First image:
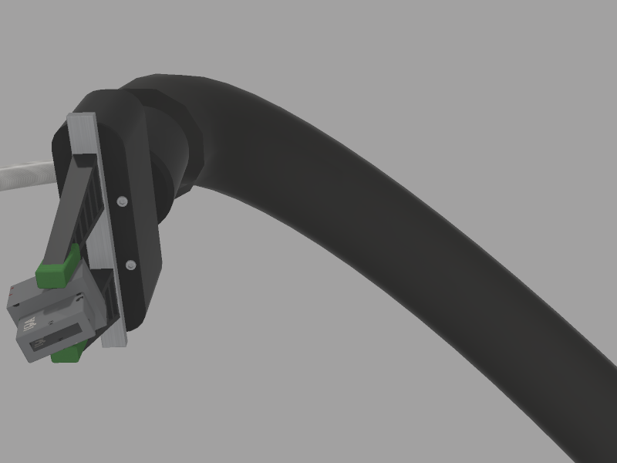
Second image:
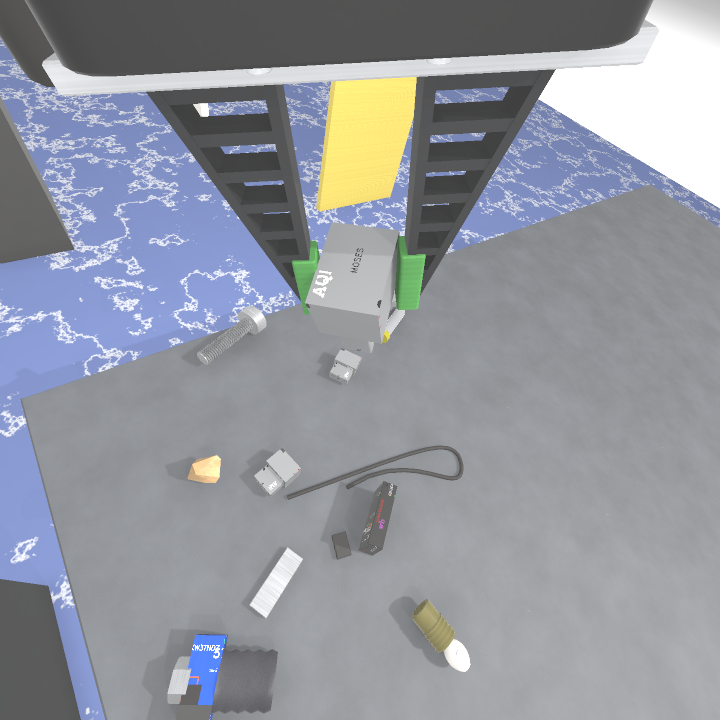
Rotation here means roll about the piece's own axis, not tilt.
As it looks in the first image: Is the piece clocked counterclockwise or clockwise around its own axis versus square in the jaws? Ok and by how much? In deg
counterclockwise, 16.4°
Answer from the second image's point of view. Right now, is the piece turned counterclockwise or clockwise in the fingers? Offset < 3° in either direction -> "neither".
clockwise
